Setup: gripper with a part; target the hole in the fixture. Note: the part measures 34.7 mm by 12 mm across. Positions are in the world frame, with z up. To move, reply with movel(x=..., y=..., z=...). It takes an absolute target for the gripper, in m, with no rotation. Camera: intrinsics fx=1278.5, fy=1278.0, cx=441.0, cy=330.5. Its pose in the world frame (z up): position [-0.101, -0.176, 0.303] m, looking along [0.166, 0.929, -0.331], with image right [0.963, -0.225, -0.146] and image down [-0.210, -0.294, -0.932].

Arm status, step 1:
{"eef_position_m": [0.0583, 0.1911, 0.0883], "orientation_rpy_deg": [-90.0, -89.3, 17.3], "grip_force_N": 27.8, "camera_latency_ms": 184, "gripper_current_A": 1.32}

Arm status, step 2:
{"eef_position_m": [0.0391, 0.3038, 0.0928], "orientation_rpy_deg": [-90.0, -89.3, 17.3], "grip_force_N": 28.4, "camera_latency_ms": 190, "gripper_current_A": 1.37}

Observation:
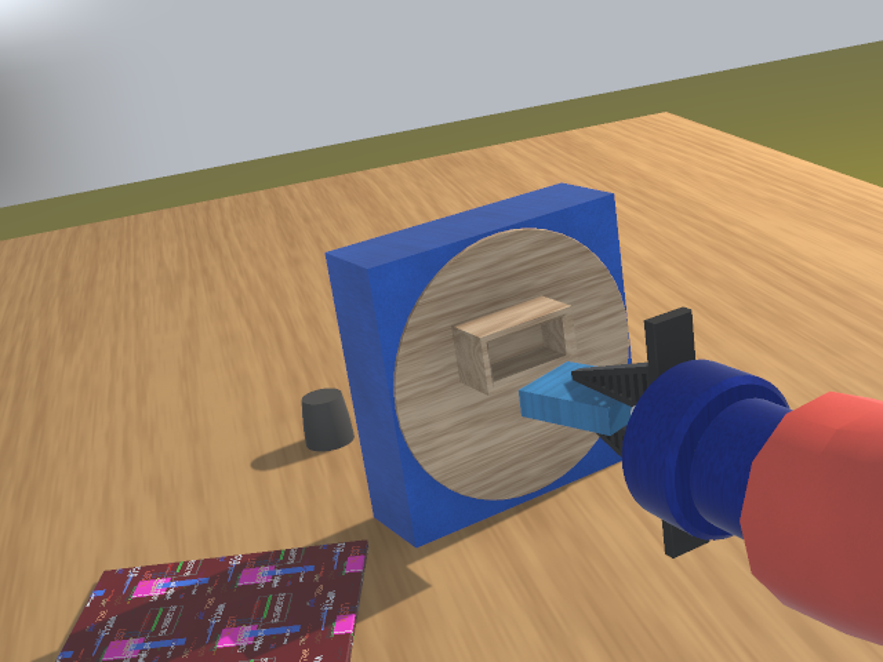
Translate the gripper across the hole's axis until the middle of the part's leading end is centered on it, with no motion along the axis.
movel(x=0.0625, y=0.3112, z=0.0908)
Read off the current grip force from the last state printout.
28.4 N
